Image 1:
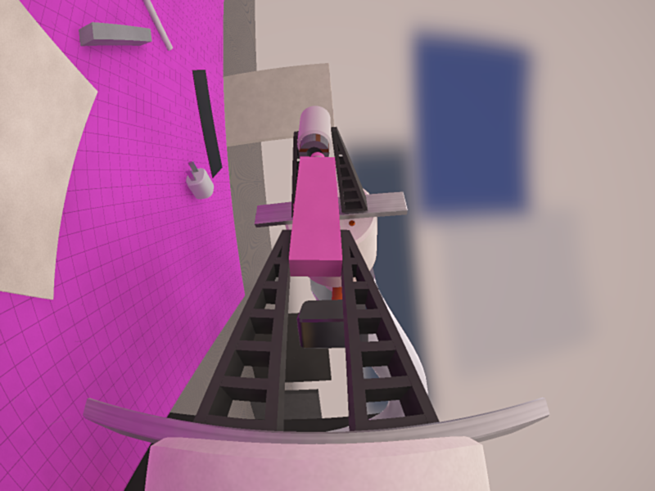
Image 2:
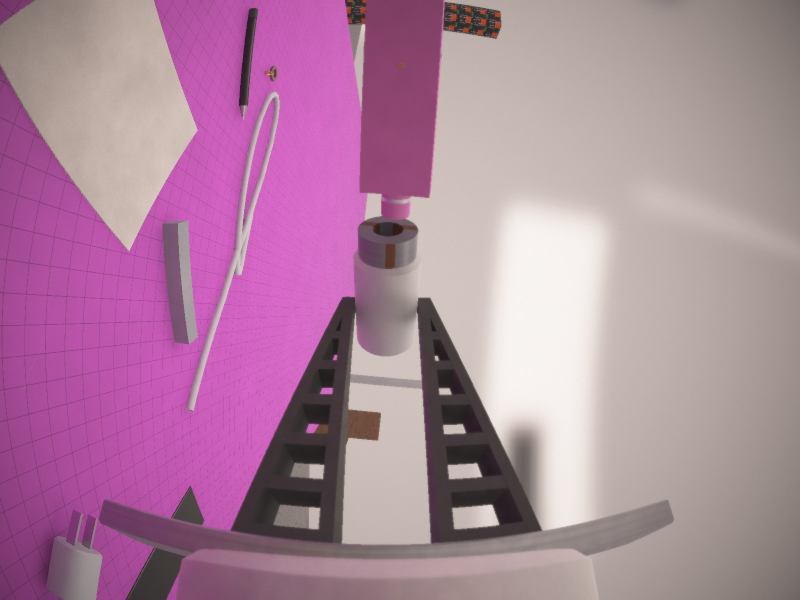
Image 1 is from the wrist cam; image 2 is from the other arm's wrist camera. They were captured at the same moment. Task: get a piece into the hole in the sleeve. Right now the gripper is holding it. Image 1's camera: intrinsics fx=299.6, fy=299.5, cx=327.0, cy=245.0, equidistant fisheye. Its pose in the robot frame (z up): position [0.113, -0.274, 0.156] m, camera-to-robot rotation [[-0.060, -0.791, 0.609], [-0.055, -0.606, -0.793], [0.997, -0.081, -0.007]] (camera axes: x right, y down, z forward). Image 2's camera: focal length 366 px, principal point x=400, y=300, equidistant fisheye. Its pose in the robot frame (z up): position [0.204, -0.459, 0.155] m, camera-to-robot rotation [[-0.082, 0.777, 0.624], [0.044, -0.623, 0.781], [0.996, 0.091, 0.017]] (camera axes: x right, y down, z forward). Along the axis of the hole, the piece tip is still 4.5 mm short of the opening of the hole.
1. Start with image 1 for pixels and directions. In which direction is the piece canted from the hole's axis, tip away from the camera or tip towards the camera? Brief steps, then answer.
If it were straight, the piece would be seen about 36° from end-on
It's seen about 28° from end-on
Its tail end leans 36 - 28 = 8° towards the camera, so its tip points away from the camera
Final answer: away
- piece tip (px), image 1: x=317, y=158
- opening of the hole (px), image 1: x=314, y=153
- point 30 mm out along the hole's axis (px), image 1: x=313, y=189
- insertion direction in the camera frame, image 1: [-0.02, -0.79, 0.61]
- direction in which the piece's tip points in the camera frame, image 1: [-0.02, -0.71, 0.71]
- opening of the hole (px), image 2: x=388, y=228
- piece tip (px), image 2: x=395, y=215
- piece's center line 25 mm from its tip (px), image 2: x=400, y=121
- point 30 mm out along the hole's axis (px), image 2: x=391, y=120
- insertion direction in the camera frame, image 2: [-0.04, 0.78, 0.62]
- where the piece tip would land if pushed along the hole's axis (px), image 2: x=394, y=229
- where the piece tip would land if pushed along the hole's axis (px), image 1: x=317, y=153
